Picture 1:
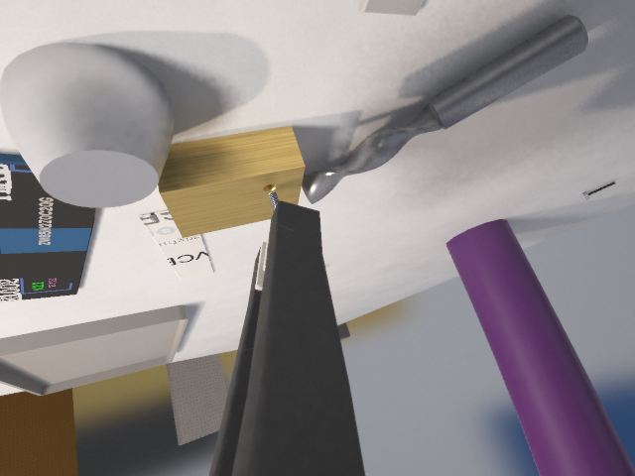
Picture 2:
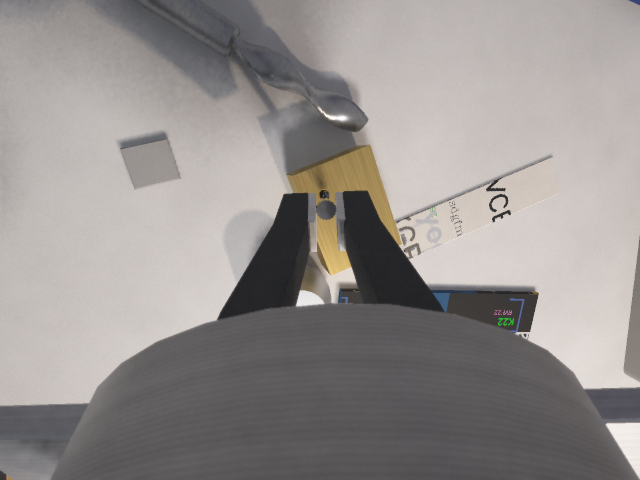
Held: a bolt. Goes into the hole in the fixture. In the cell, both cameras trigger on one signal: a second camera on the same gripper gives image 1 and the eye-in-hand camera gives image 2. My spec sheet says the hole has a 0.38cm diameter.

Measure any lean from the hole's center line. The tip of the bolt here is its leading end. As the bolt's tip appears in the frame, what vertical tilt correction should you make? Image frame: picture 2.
Tip tilted down

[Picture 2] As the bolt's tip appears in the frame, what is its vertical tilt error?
Tip tilted up

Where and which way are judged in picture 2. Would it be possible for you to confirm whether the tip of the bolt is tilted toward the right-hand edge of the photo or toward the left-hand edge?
It is tilted toward the right-hand edge.

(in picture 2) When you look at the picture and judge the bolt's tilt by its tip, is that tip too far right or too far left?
The tip is too far right.
